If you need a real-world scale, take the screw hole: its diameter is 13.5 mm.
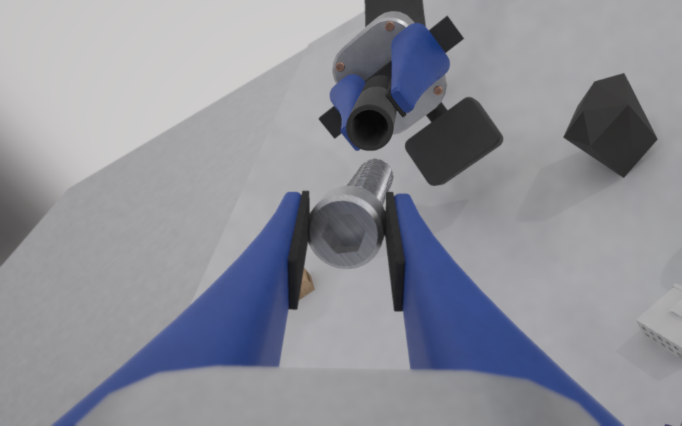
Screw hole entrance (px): (369, 128)
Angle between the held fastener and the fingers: 10.8°
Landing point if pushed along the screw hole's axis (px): (380, 155)
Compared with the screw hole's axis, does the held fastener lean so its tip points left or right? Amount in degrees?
Right, 4.2°
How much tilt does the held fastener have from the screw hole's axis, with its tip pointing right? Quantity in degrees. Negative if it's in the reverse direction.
4.2
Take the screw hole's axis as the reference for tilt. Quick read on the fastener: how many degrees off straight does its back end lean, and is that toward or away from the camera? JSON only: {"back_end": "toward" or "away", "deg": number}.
{"back_end": "toward", "deg": 4.1}
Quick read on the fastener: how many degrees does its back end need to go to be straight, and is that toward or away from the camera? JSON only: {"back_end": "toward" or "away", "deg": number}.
{"back_end": "away", "deg": 4.1}
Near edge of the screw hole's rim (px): (374, 110)
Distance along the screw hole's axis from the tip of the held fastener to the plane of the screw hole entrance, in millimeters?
Can't tell exactly when looking along the axis: about 9 to 33 mm. A look from the side would help.
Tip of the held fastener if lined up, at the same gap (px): (363, 146)
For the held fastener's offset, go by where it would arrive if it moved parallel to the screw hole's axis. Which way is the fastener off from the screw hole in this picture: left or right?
right
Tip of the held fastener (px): (375, 175)
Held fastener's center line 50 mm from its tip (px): (352, 218)
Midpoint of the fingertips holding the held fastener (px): (347, 211)
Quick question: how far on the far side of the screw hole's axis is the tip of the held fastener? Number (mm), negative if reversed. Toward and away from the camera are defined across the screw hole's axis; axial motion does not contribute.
9
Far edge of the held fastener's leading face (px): (371, 191)
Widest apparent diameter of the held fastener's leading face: 35 px
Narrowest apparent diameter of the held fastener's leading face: 34 px
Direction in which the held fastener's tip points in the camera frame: [0.17, -0.27, 0.95]
